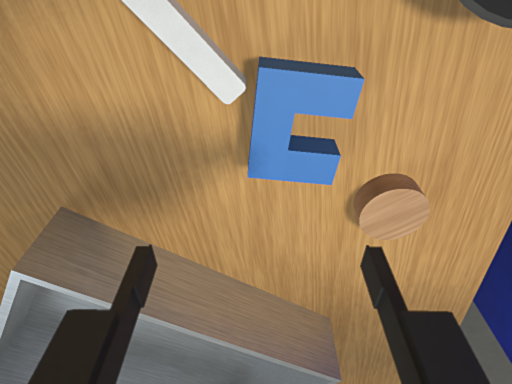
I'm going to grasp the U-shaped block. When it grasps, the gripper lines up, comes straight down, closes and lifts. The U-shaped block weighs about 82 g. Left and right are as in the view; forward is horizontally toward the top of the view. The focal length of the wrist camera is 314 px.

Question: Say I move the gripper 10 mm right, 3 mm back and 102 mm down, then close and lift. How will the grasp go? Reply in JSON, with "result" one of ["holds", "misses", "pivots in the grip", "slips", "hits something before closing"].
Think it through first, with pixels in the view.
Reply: Open fingertips: (212, 135) and (334, 135)
Their height above the table: 29 mm
Way in: clear.
Between the pads: nothing. They close 5 mm short of it.
Answer: {"result": "misses"}

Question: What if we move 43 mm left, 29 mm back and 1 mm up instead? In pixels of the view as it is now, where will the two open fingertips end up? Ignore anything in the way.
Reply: (68, 301) and (249, 302)

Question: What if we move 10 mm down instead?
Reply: (161, 235) and (355, 235)

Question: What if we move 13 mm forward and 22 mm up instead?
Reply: (127, 281) and (391, 282)

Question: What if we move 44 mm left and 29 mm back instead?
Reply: (66, 299) and (246, 300)

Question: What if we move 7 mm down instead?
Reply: (159, 241) and (358, 242)

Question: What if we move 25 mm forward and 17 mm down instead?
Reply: (154, 173) and (364, 173)

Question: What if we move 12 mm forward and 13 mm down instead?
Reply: (157, 208) and (360, 208)

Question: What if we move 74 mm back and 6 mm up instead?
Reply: (180, 363) and (335, 364)
